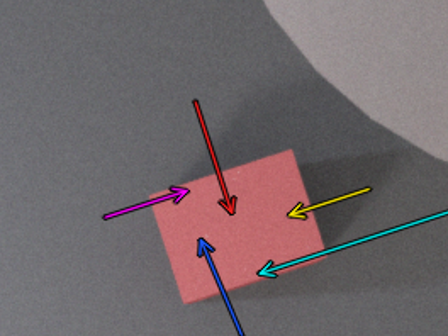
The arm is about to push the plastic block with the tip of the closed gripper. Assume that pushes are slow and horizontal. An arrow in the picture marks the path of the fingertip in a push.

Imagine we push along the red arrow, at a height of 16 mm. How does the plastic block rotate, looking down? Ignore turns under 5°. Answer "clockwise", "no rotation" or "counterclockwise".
no rotation

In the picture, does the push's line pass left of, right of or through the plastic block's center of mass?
Through it

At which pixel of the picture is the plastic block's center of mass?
(237, 230)

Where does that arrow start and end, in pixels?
From (195, 101) to (231, 212)
